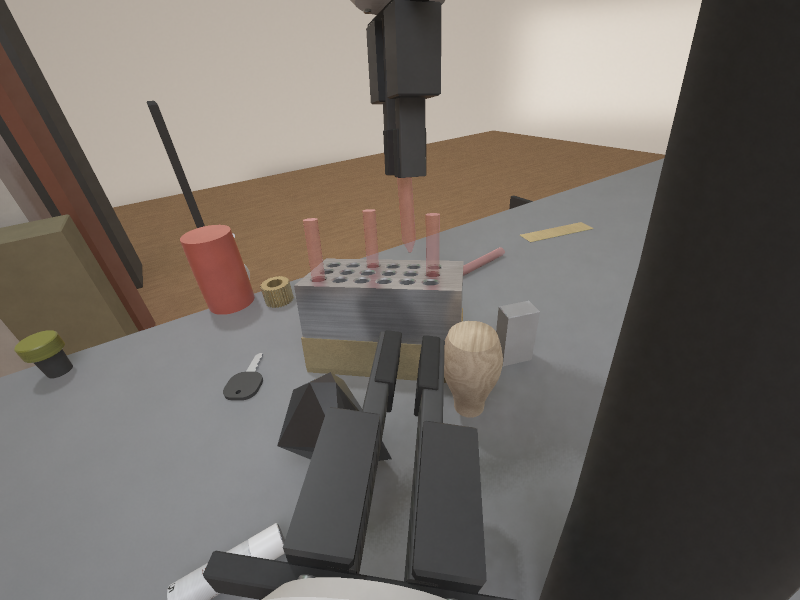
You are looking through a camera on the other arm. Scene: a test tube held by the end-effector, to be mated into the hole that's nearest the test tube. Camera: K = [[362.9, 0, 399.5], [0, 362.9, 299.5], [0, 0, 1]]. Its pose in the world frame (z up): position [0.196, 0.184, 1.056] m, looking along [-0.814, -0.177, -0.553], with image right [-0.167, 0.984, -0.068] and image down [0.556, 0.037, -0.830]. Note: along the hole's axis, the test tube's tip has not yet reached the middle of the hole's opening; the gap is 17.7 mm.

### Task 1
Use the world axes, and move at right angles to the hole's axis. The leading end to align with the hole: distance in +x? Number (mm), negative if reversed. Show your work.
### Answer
Move right ≈ 0.0 mm, along [-0.16, 0.99, -0.03]
Move away from the camera ≈ 3.3 mm, along [-0.97, -0.16, -0.17]
x: 0.0 × -0.16 + 3.3 × -0.97 = -3.2 mm
=> -3.2
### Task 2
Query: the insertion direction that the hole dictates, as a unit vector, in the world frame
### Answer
[0.17, 0.00, -0.99]
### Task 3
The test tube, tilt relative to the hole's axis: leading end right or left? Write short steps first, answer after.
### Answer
Leading end at x=410, y=252
50 mm back along its center line: x=404, y=179
If it were straight, that would be at x=407, y=180
The difference has a component of 3.4 px left
At about 1.47 px/mm, that's 3.4 / 1.47 = 2.3 mm
Its tail end leans asin(2.3 / 50) = 3° that way, so its leading end points right
=> right
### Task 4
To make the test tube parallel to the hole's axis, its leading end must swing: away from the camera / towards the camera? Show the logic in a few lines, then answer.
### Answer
If it were straight, the test tube would be seen about 74° from end-on
It's seen about 80° from end-on
Its tail end leans 80 - 74 = 6° away from the camera, so its leading end points towards the camera
=> away
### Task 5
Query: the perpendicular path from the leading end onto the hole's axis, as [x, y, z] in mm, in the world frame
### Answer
[-3.2, -0.5, -0.6]
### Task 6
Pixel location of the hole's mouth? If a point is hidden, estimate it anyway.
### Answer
x=410, y=273
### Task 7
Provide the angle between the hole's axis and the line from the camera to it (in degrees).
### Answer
70
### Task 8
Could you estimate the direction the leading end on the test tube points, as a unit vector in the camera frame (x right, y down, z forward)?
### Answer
[0.08, 0.95, 0.31]
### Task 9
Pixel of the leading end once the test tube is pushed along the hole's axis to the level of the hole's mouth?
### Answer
x=410, y=275
